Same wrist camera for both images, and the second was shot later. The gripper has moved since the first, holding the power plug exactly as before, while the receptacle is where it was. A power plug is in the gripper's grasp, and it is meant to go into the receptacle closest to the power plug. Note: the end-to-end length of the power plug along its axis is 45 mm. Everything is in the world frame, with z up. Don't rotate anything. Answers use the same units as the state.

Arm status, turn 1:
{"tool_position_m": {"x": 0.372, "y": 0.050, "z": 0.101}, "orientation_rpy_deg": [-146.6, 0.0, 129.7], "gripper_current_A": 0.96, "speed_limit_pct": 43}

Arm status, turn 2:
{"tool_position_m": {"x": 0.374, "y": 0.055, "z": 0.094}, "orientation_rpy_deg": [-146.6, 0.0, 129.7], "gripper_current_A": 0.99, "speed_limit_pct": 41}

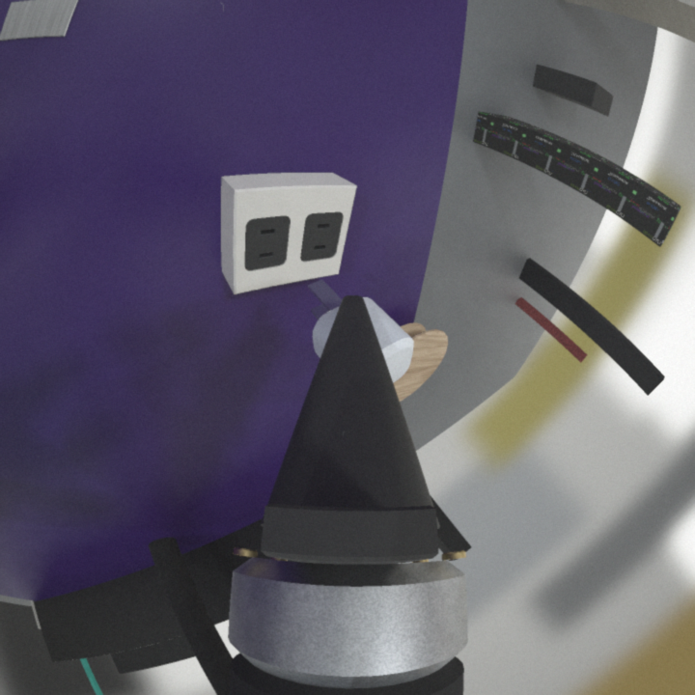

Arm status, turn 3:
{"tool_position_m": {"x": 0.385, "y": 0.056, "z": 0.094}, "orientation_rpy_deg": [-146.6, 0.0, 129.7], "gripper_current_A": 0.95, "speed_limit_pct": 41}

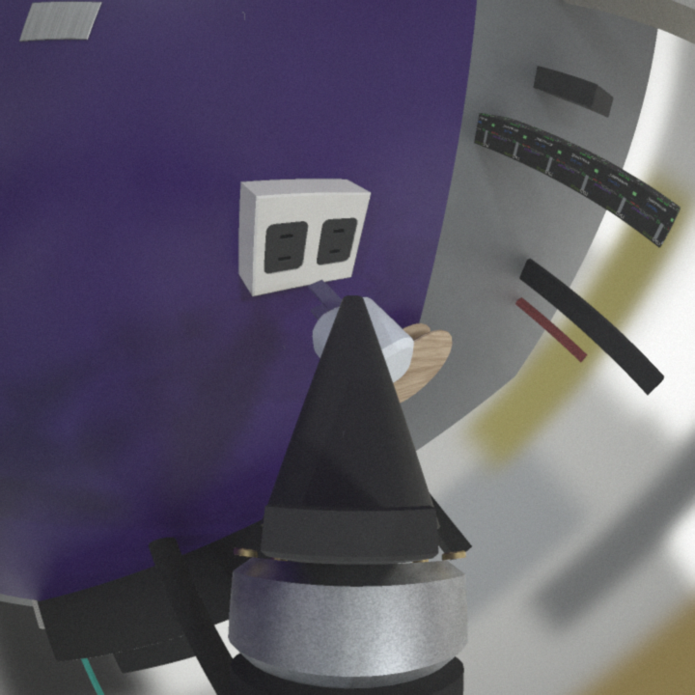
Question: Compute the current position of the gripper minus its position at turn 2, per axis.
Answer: {"x": 0.011, "y": 0.001, "z": 0.000}
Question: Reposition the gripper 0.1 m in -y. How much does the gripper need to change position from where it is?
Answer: {"x": 0.000, "y": -0.100, "z": 0.000}
